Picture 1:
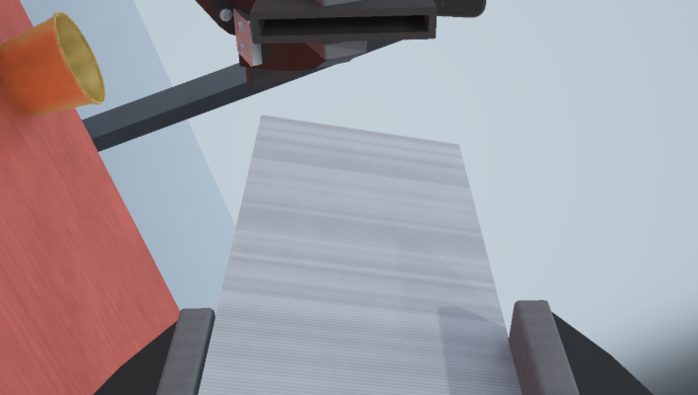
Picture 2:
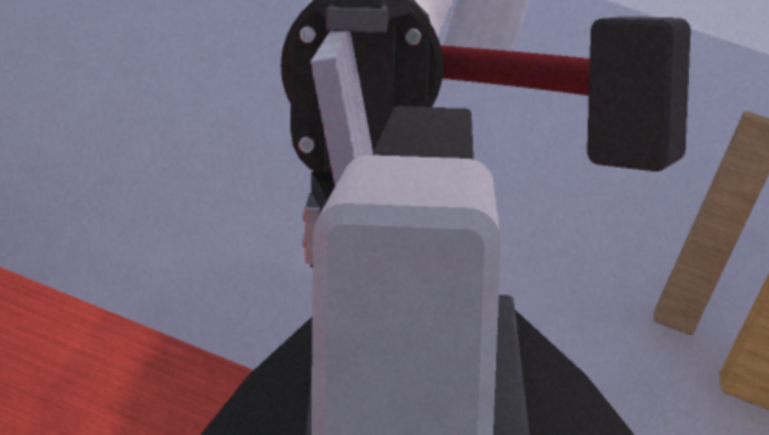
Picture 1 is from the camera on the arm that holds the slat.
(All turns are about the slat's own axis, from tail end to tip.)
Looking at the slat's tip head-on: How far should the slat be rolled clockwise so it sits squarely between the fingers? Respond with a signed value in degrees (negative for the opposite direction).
12
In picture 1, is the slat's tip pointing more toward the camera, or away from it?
away
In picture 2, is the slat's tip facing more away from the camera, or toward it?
toward
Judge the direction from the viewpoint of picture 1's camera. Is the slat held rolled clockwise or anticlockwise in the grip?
clockwise
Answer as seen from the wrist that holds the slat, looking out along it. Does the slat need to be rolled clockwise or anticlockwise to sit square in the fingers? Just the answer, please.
anticlockwise
